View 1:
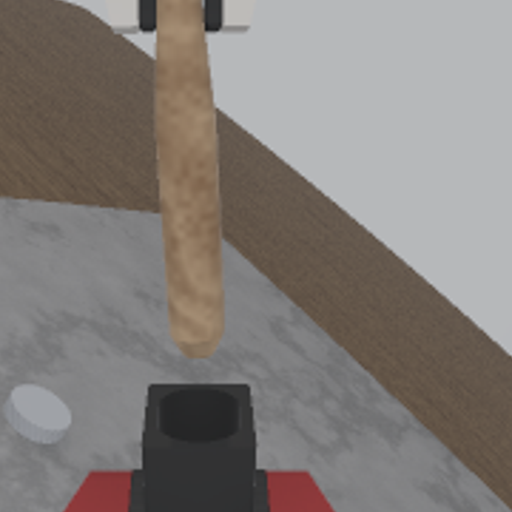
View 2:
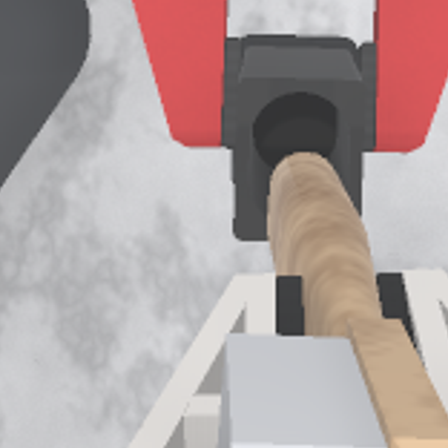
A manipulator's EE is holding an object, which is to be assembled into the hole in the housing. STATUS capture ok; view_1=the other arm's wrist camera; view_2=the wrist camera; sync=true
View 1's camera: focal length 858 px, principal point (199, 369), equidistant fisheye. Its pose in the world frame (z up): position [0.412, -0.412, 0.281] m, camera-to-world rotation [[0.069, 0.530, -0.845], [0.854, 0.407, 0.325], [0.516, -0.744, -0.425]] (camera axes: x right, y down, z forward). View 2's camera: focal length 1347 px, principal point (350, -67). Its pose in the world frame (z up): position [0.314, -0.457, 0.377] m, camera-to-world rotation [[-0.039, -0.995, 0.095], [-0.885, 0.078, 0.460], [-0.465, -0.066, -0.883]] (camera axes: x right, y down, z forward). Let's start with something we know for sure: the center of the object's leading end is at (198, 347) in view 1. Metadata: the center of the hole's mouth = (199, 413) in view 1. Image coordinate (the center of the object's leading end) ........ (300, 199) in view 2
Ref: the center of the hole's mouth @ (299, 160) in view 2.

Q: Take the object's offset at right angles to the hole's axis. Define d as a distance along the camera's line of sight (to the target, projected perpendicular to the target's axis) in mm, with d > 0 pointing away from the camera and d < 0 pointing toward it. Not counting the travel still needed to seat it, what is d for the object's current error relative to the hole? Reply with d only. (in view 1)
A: 3.0

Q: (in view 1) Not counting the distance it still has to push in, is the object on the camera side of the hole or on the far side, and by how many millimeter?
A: On the far side, 3.0 mm.

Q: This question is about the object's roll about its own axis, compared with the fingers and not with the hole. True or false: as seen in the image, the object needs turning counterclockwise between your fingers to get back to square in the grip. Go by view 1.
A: True

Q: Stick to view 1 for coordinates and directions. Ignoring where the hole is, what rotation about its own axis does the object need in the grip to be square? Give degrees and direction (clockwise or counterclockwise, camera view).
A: 5° counterclockwise

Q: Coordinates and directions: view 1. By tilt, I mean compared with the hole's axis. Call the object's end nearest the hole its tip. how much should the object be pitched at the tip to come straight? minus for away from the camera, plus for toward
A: +2°

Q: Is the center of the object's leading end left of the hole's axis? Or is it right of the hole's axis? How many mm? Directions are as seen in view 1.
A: 0.0 mm

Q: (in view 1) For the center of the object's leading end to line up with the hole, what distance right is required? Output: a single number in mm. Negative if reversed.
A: 0.0

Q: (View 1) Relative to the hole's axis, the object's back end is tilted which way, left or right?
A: Left
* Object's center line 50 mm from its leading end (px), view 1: (180, 23)
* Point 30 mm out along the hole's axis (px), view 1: (199, 230)
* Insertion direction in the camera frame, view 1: [0.00, 0.91, 0.42]
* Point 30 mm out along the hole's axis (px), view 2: (304, 213)
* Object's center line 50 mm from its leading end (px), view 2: (339, 310)
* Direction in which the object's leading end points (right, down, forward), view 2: [-0.11, 0.00, 0.99]
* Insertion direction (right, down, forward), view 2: [-0.06, -0.03, 1.00]
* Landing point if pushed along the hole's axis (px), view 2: (298, 182)
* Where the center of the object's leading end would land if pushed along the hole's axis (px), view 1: (198, 405)

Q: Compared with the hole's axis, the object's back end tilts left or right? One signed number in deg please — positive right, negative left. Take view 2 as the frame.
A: +3

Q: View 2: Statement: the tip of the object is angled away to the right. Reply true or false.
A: false

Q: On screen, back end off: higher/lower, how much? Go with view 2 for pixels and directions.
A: Higher, 2°

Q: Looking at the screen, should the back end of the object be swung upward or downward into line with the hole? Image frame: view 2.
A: downward
